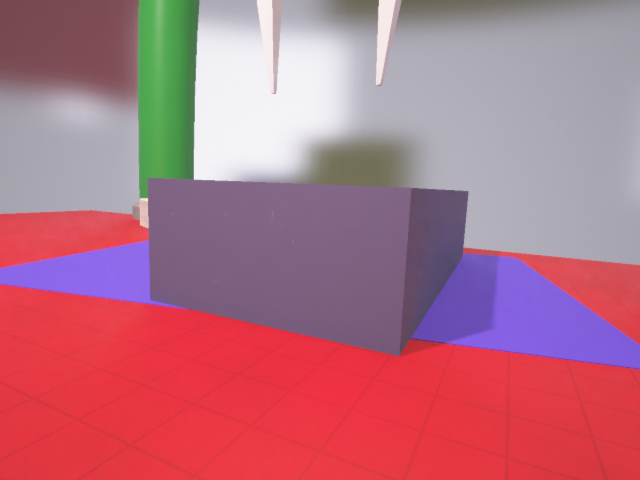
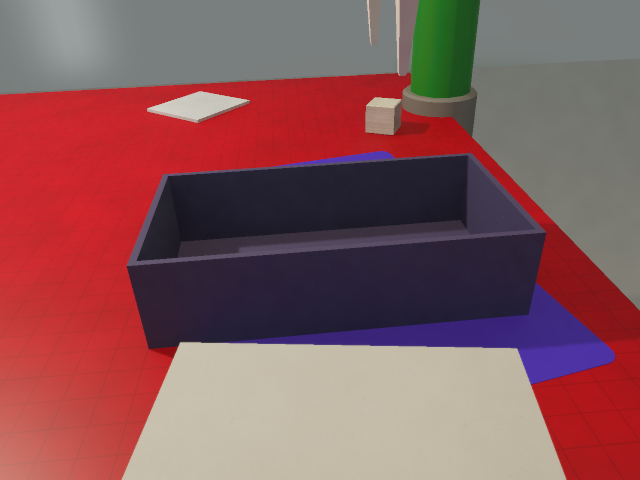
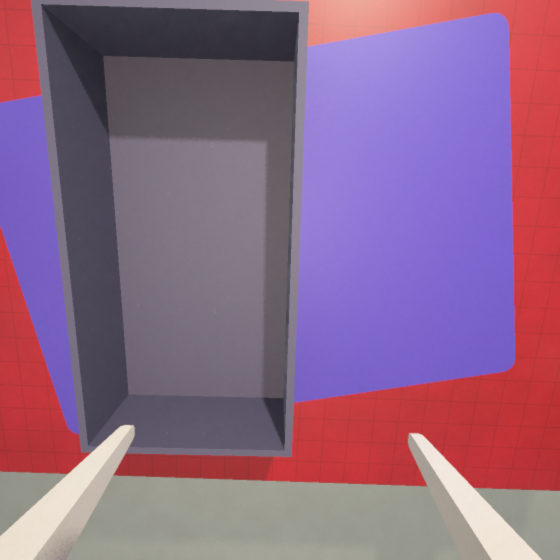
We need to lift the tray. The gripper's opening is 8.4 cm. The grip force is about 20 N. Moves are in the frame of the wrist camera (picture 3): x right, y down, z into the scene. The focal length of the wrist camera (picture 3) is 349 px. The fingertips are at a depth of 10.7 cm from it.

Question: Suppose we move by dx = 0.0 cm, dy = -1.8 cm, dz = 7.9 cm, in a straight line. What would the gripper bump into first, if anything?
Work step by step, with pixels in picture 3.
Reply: Path of the gripper's tip: [271, 433] to [275, 335]
Height above the table: 12.5 cm to 4.4 cm
Nothing is in the way.
Answer: Nothing
